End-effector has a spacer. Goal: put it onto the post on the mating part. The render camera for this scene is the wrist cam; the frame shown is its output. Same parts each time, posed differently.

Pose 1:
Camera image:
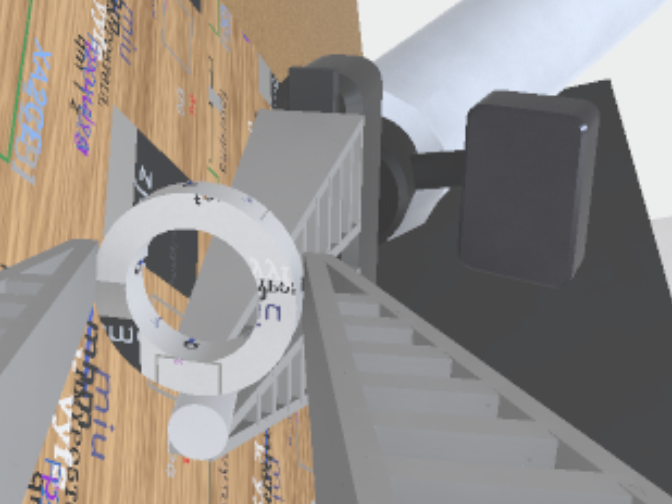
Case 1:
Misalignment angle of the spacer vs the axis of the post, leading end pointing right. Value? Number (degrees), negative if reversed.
8
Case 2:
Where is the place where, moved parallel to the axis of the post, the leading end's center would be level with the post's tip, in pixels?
[209, 268]

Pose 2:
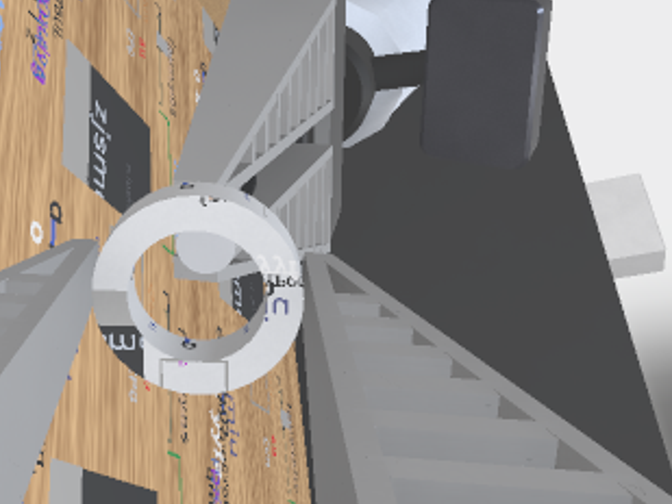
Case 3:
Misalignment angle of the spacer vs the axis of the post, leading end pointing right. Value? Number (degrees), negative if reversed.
0
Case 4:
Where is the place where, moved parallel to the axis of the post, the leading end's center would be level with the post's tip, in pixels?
[205, 245]

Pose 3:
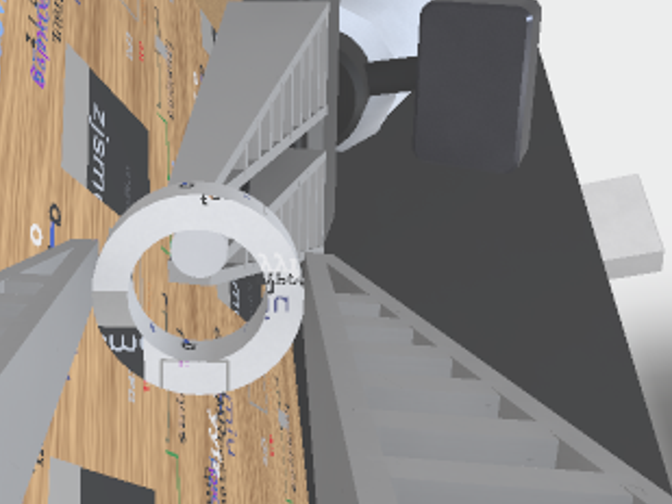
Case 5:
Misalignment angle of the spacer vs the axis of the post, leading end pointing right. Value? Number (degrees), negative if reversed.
-2
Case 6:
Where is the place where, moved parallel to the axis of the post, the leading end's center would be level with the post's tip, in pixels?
[206, 236]

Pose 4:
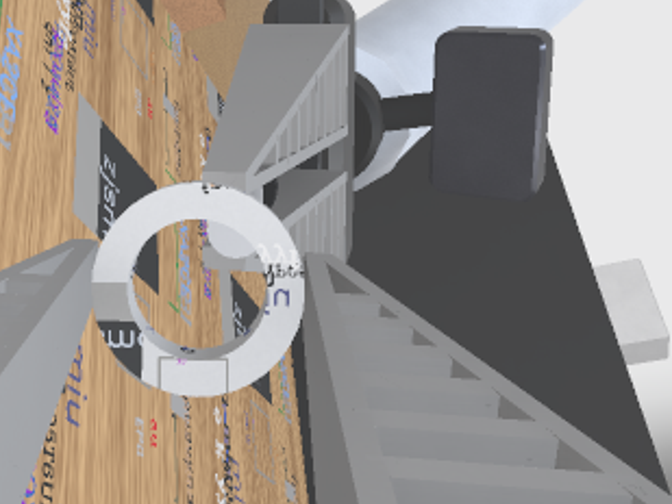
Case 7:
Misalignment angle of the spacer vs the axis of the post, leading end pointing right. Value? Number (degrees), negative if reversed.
-1
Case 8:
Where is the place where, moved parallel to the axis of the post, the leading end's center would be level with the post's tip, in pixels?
[206, 246]

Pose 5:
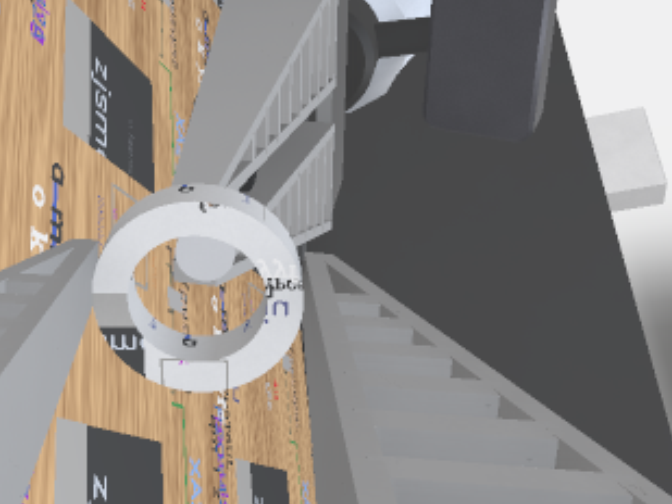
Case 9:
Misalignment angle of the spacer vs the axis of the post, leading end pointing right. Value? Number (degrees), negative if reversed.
0
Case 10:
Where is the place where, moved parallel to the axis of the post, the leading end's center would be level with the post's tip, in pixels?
[205, 242]

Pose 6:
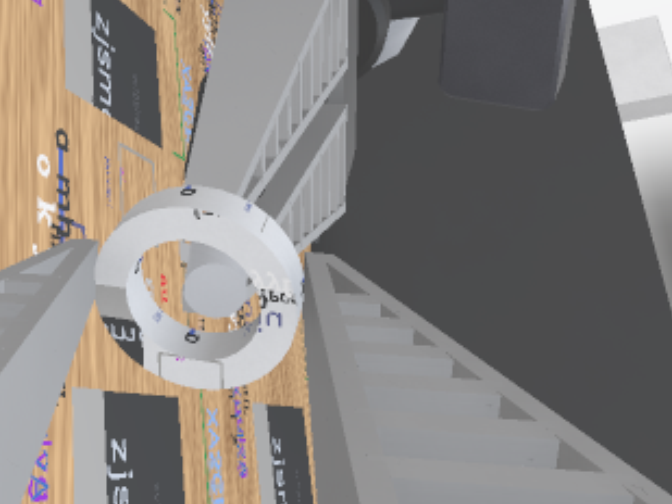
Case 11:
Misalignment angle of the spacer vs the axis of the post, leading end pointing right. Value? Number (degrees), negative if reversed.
11
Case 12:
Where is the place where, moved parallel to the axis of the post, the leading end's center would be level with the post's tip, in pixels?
[205, 265]

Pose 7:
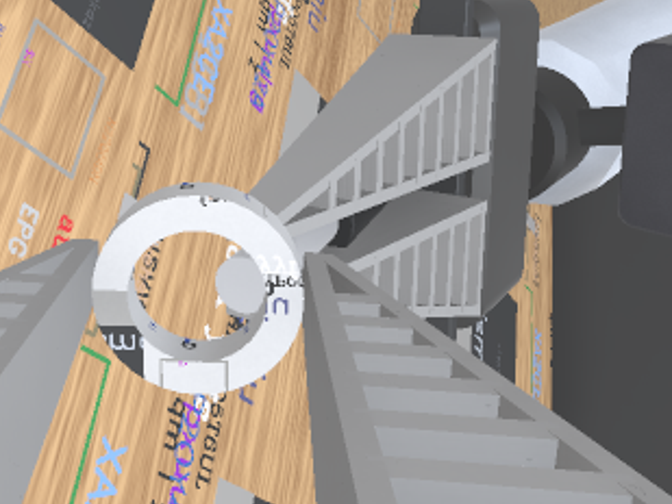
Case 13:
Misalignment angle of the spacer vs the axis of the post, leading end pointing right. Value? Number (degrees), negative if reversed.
-21
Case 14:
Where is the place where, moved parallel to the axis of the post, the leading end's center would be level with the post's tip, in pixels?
[240, 246]

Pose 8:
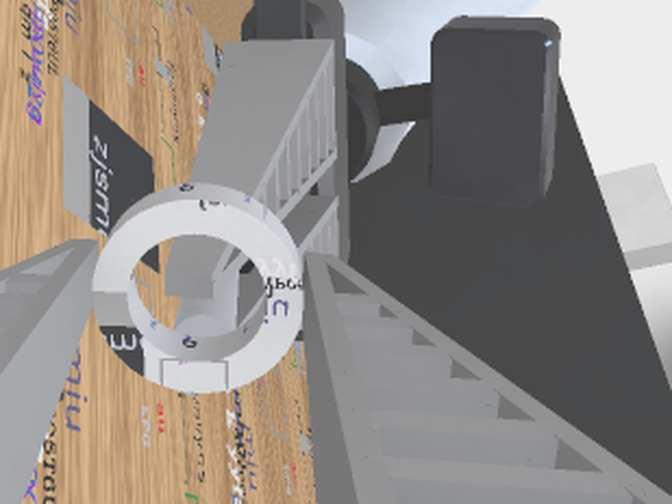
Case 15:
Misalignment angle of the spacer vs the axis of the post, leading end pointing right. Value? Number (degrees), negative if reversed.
0
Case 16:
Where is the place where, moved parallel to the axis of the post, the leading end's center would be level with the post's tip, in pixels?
[200, 274]
